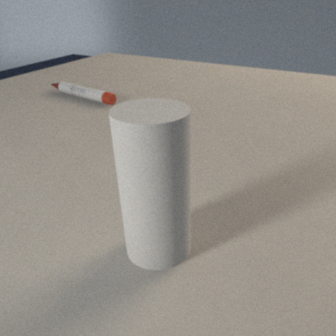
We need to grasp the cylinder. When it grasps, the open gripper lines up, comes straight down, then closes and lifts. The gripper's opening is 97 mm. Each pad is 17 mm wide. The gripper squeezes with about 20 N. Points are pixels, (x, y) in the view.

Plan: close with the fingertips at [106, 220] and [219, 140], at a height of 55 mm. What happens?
It's held firmly, and lifts cleanly.
